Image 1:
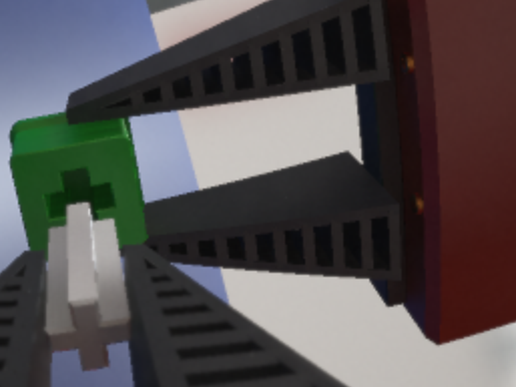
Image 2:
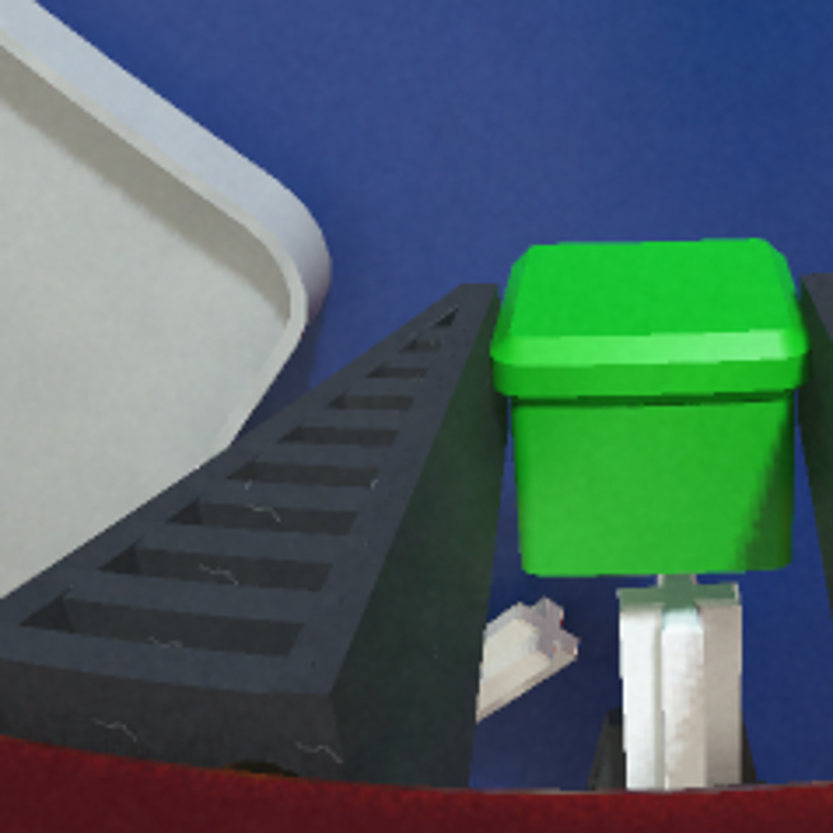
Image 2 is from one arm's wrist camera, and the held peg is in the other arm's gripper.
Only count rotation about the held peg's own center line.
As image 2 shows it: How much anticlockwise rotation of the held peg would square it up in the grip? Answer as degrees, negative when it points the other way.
6
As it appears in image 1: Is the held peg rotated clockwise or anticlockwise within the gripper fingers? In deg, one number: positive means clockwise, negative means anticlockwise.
-6
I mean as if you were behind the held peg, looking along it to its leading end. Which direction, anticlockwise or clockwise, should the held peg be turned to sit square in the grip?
clockwise
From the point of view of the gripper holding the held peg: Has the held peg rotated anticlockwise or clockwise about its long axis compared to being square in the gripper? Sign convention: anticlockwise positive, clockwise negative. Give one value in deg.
6
